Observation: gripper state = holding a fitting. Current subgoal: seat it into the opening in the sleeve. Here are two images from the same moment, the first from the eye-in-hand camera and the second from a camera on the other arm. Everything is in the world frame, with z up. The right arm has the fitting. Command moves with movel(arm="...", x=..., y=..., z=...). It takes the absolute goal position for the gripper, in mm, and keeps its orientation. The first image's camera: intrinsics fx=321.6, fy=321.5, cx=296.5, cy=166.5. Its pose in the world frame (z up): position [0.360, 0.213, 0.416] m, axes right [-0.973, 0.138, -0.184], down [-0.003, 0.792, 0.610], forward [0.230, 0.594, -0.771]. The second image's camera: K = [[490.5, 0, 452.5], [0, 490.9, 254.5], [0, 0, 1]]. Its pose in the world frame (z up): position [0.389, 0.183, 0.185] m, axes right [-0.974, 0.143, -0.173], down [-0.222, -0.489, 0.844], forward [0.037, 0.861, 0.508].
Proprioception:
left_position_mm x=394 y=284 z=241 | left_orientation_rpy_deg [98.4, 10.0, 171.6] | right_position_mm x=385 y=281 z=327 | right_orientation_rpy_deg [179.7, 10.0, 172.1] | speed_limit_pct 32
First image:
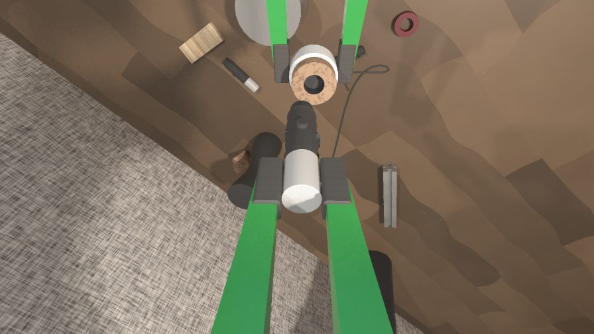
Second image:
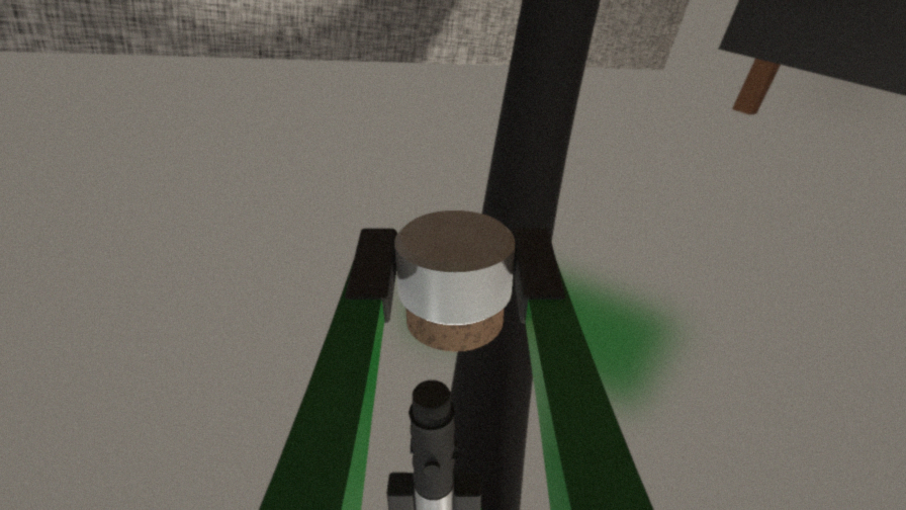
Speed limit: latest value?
32%
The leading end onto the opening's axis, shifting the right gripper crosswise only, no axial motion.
movel(arm="right", x=379, y=281, z=326)
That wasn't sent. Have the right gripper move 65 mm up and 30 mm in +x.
movel(arm="right", x=415, y=281, z=392)
